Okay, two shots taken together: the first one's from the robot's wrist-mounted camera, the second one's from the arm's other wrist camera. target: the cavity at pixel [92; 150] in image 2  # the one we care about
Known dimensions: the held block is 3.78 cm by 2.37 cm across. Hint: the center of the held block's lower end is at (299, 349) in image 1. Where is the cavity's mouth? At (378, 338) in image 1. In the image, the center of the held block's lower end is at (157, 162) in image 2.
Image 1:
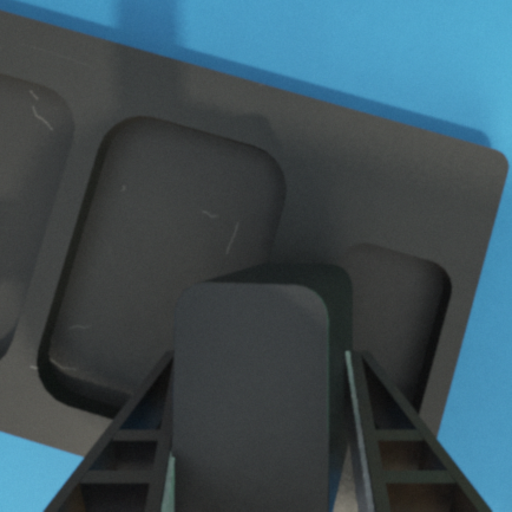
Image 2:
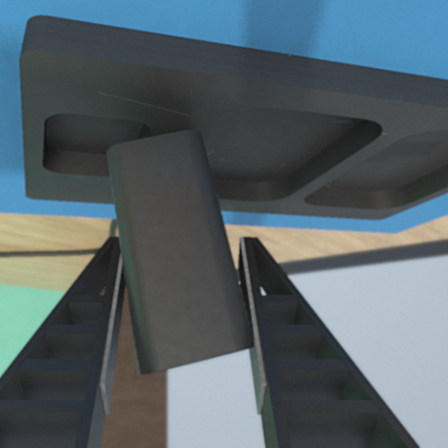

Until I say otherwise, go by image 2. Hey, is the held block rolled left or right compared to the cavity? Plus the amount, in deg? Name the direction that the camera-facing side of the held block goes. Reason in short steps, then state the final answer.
Across its leading end, its midline runs from (114, 171) to (199, 153)
Matched to the cavity, that would run from (114, 166) to (197, 158)
So it's rolled about 16° left
Answer: 16 deg left

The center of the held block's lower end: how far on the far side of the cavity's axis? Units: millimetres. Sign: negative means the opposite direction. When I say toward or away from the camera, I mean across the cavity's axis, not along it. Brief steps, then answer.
Image 2: leading end at (157, 162), cavity at (92, 150)
Image 1: leading end at (299, 349), cavity at (378, 338)
Let g be the gap along the axis, d the offset away from image 2's camera, and s the offset to the right in image 2
s ≈ 17.9 mm
In image 2 it looks 2.2 mm out along the axis: 0.92 g + 0.4 d - 0.03 s = 2.2
In image 1 it looks -7.2 mm out along the axis: 0.27 g - 0.73 d - 0.62 s = -7.2
Solving: g = 4.6 mm, d = -3.7 mm
Answer: -3.7

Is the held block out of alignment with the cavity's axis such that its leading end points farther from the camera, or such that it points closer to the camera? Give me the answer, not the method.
Closer

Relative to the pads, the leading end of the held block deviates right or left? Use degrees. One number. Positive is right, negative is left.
-12

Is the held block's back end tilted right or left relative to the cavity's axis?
Right

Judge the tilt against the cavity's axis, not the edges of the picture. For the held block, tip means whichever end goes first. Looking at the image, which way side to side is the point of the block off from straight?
Left

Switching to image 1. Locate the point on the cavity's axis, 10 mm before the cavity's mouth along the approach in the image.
(385, 350)

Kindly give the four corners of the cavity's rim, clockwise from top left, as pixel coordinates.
(345, 236), (458, 268), (411, 443), (297, 409)

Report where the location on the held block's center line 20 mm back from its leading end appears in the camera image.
(282, 370)

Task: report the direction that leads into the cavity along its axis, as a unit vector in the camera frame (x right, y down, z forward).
[0.02, 0.05, 1.00]

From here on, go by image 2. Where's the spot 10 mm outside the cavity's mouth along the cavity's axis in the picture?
(89, 184)

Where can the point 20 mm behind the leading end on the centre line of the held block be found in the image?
(171, 236)

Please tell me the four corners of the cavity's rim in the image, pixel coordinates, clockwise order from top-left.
(44, 110), (156, 122), (127, 178), (41, 172)

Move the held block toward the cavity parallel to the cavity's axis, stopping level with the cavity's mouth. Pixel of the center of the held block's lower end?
(157, 146)

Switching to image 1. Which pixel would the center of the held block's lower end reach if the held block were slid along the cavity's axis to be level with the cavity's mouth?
(298, 344)
